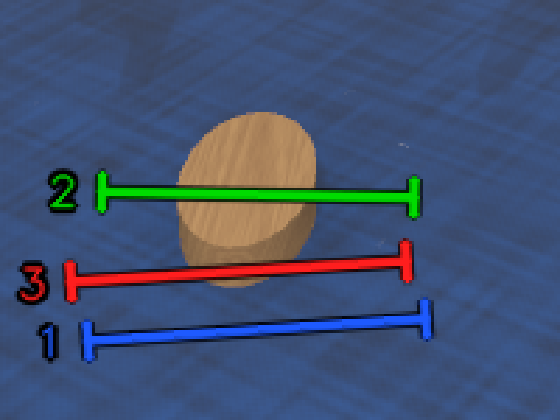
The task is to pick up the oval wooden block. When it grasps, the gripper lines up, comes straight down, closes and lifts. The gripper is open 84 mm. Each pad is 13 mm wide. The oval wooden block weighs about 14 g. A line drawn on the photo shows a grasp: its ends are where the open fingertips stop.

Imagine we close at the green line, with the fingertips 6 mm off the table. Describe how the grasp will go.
It's held firmly, and lifts cleanly.
